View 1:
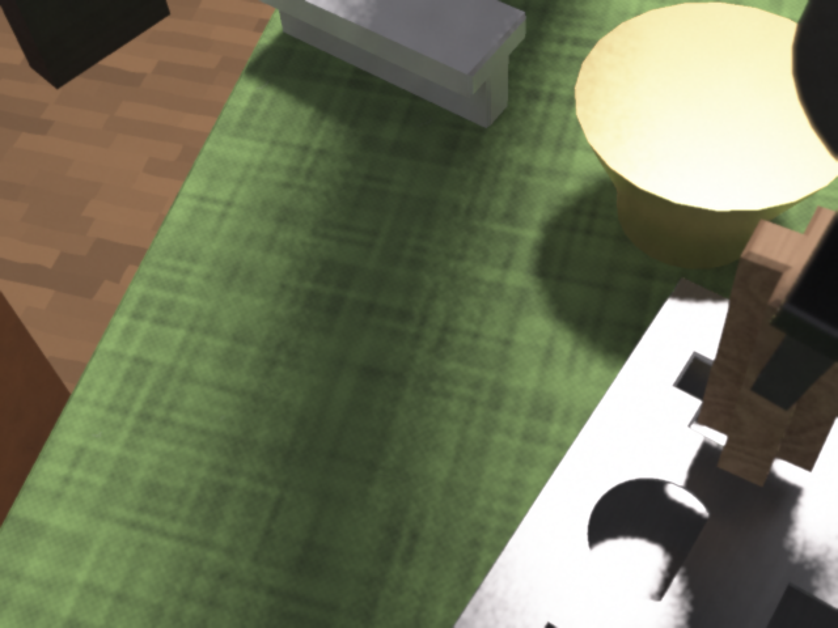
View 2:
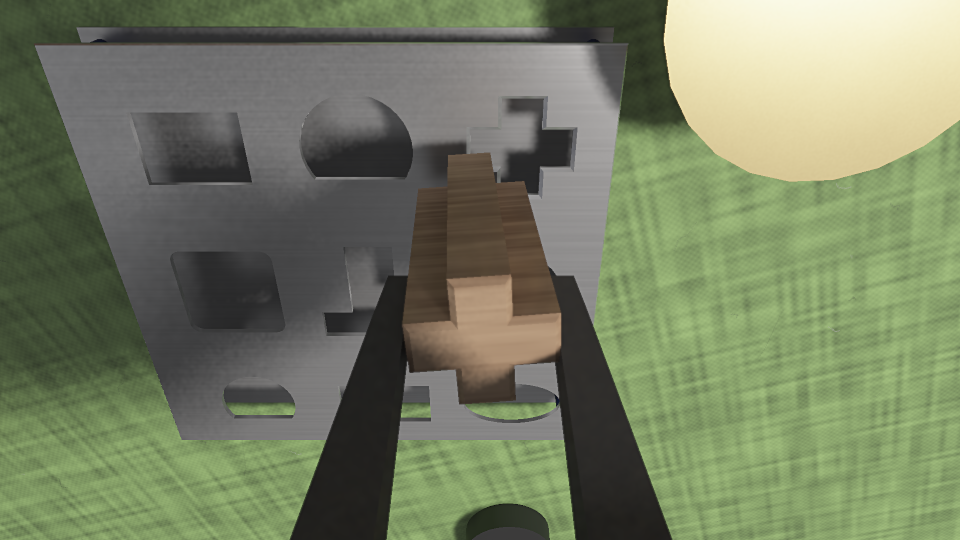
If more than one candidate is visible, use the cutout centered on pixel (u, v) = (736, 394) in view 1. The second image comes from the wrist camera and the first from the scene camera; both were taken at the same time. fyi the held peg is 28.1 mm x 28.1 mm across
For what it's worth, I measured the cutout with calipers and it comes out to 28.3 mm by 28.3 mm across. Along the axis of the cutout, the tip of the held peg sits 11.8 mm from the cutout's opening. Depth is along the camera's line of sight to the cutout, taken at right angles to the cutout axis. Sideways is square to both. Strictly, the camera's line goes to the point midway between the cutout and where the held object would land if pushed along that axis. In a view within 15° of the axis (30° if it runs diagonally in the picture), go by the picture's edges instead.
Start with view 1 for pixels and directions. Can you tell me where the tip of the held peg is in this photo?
(760, 433)

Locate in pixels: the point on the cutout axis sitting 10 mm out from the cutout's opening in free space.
(743, 375)

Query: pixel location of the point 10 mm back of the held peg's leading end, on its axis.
(768, 411)

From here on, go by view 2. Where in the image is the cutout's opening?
(521, 149)

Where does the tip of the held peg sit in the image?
(472, 202)

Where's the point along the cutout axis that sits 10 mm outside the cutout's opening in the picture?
(523, 164)

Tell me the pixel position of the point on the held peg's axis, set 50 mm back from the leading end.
(480, 302)

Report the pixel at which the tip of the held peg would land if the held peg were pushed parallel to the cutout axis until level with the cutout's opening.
(472, 183)

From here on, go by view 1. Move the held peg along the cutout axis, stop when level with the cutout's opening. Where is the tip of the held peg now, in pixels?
(750, 454)

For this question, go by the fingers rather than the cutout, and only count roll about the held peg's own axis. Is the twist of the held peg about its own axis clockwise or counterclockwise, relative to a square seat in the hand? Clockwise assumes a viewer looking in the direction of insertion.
counterclockwise

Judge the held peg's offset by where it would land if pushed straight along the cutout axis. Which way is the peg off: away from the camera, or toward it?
toward

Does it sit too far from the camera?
No.

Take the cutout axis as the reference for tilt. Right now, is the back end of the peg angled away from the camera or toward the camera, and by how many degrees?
Away from the camera, 2.8 degrees

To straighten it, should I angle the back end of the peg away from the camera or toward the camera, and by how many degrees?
Toward the camera, 2.8 degrees

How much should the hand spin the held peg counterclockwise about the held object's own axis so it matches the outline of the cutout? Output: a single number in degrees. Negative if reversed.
-3.2

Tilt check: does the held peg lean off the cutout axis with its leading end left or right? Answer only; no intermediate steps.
right

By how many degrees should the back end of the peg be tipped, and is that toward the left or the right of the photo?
2.5°, toward the right.
